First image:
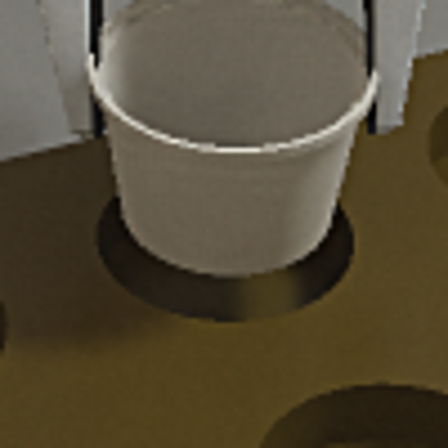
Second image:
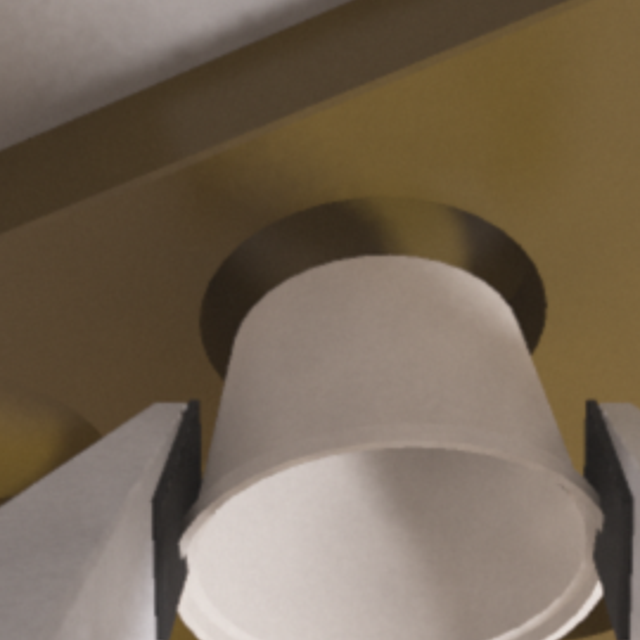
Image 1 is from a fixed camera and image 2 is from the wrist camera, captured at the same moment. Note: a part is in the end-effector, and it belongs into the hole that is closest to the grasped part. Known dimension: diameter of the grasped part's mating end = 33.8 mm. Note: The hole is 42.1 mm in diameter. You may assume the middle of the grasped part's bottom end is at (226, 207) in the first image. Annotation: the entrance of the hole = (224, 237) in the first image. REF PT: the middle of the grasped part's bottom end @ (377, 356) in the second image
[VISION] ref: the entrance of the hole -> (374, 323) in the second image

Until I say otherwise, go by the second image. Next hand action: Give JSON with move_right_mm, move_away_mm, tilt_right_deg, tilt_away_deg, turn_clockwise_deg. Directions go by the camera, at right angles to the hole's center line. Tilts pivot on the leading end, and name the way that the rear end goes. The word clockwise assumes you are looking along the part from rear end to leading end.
{"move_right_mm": -0.1, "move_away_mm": 0.6, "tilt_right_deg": 0, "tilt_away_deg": 0, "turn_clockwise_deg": 0}
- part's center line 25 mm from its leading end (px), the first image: (231, 84)
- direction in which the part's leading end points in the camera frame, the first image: [0.03, 0.80, 0.60]
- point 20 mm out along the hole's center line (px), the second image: (384, 459)
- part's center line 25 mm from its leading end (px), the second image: (391, 541)
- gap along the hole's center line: 0.6 cm
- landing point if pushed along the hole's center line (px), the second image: (374, 320)
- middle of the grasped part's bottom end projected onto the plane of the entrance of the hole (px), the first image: (225, 234)
